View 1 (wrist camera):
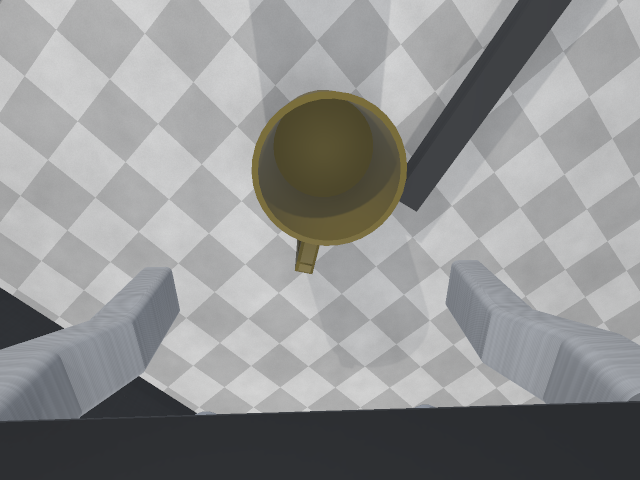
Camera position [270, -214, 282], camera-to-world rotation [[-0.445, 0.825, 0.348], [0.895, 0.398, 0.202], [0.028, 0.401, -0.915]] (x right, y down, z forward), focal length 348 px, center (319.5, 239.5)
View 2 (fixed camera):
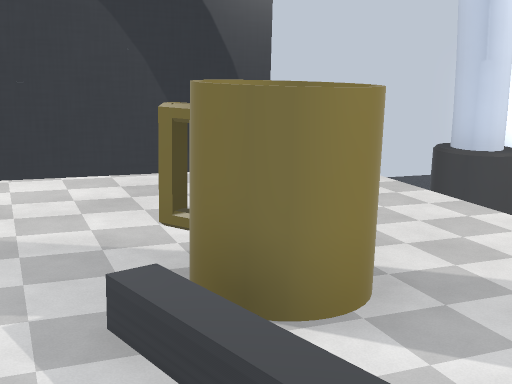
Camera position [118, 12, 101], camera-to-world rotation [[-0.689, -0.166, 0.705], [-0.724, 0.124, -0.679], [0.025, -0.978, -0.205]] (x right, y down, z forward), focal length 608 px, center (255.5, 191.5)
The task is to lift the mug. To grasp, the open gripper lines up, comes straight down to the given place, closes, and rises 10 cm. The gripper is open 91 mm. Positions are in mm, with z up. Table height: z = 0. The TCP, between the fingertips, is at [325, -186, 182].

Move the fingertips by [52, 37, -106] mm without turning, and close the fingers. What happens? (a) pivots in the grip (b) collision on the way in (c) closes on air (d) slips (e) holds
c

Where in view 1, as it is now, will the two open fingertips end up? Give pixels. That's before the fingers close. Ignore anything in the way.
[260, 286] and [393, 283]

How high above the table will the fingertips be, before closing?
75 mm

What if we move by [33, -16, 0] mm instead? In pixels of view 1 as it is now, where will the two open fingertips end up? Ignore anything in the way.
[103, 345] and [359, 338]

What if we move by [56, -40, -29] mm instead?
[72, 321] and [279, 316]

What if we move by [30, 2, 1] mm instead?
[155, 358] and [406, 351]

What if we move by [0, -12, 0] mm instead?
[140, 277] and [418, 271]

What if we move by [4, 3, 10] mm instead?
[169, 321] and [459, 314]

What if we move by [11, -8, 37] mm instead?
[78, 395] and [453, 384]
